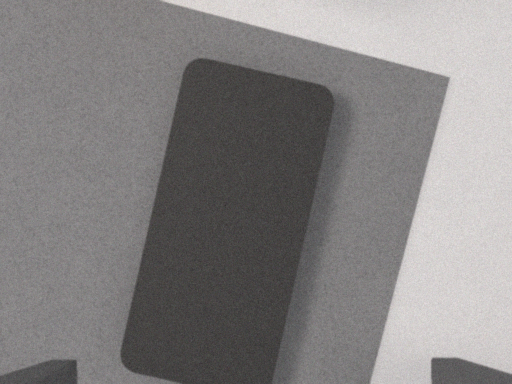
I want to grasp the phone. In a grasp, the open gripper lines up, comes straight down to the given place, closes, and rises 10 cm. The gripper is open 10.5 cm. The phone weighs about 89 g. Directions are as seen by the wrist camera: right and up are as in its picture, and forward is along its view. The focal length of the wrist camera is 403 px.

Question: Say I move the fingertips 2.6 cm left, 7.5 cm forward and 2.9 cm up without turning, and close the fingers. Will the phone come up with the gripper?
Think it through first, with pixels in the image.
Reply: Open fingertips: (92, 243) and (310, 243)
Their height above the table: 1.2 cm
Way in: clear.
Between the pads: nothing. They close 0.2 cm short of it.
Answer: No

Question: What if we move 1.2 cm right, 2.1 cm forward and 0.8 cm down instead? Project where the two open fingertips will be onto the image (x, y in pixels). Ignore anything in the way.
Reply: (139, 369) and (440, 367)
